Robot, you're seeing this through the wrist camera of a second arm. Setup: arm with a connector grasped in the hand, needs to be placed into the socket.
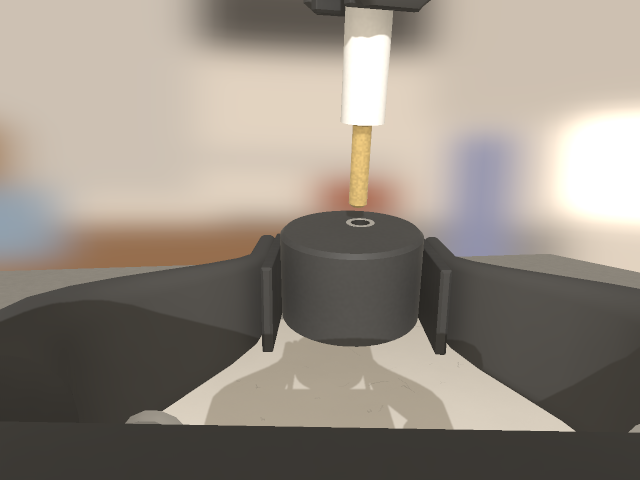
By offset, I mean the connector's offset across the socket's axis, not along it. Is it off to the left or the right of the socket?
left
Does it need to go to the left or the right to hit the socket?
right
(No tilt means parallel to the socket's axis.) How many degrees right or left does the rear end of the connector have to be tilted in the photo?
1.7° left.
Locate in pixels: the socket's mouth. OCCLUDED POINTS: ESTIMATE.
(360, 222)
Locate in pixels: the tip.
(357, 205)
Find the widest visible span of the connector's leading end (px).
13 px
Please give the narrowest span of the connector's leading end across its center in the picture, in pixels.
4 px
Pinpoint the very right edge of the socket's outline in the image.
(369, 222)
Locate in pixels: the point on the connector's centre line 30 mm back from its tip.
(366, 60)
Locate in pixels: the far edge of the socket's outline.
(360, 219)
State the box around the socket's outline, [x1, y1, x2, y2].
[350, 219, 369, 225]
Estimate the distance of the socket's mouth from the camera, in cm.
10.6 cm
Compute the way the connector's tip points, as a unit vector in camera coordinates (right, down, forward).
[-0.03, 0.93, 0.37]
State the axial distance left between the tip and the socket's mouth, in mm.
4 mm
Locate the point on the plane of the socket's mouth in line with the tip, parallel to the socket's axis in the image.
(357, 222)
